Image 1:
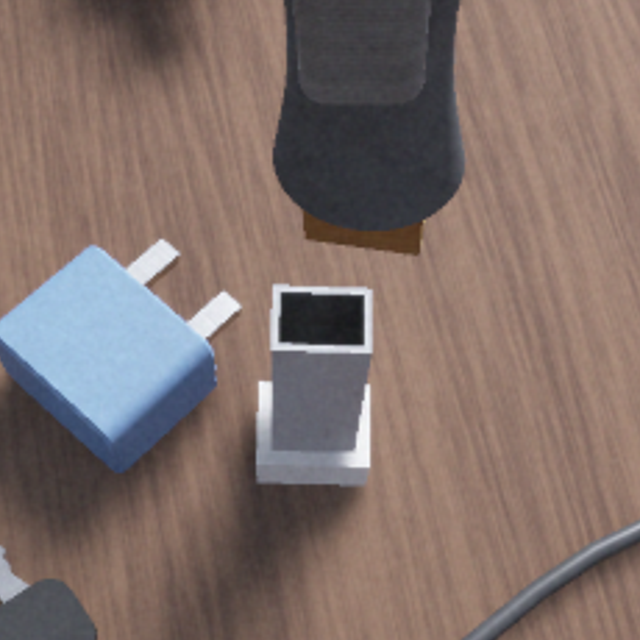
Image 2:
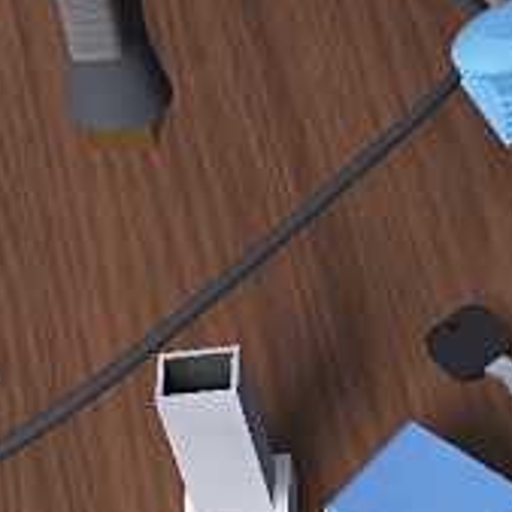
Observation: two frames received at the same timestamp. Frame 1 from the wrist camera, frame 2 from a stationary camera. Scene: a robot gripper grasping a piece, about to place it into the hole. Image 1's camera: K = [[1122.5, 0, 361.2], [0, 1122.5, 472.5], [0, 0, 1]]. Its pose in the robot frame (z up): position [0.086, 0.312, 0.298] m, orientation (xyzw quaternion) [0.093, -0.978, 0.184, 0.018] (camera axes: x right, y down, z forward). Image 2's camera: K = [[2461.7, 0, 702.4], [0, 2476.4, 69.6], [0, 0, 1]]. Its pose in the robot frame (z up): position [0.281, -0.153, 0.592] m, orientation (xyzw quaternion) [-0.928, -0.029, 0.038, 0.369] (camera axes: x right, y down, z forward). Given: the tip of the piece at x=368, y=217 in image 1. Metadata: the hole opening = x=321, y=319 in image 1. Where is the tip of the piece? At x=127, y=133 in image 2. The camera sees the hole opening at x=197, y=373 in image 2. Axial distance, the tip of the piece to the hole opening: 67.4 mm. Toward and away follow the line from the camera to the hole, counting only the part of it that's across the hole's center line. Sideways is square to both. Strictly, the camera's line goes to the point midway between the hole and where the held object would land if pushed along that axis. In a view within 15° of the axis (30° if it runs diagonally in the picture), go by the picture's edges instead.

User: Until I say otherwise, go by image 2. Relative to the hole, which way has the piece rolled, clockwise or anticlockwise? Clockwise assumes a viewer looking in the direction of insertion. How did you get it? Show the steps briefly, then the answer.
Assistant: Across its tip, its midline runs from x=96, y=131 to x=159, y=135
Matched to the hole, that would run from x=95, y=135 to x=160, y=131
So it's rolled about 9° clockwise
Answer: clockwise
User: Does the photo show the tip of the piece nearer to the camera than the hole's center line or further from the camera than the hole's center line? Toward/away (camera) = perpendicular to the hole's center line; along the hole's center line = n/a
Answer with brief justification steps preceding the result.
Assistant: Image 2: tip at x=127, y=133, hole at x=197, y=373
Image 1: tip at x=368, y=217, hole at x=321, y=319
Let g be the gap along the axis, d the offset away from image 2's camera, and s the offset to the right in image 2
s ≈ 2.0 mm
In image 2 it looks 58.8 mm out along the axis: 0.63 g + 0.78 d = 58.8
In image 1 it looks 14.4 mm out along the axis: 0.48 g - 0.82 d - 0.3 s = 14.4
Solving: g = 67.2 mm, d = 21.1 mm
Answer: further
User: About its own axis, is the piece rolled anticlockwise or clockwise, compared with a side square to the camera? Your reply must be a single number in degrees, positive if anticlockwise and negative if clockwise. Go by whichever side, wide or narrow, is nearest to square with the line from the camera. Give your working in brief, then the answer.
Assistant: Across its tip, its midline runs from x=96, y=131 to x=159, y=135
Square to the camera, that would run from x=95, y=140 to x=159, y=126
So it's rolled about 22° clockwise
Answer: -22
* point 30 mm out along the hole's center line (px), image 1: x=328, y=236
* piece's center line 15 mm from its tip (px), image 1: x=369, y=148
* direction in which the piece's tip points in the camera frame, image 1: [0.00, 0.37, 0.93]
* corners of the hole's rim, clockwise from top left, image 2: x=165, y=358, x=231, y=351, x=230, y=388, x=162, y=395
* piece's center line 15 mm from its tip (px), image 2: x=118, y=90
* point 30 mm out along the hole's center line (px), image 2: x=172, y=298
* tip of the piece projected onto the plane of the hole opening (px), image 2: x=185, y=309
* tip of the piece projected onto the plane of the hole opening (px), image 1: x=341, y=414
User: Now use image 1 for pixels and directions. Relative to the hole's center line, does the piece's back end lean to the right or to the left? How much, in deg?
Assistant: 4° left
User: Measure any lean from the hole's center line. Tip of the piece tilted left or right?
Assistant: Right
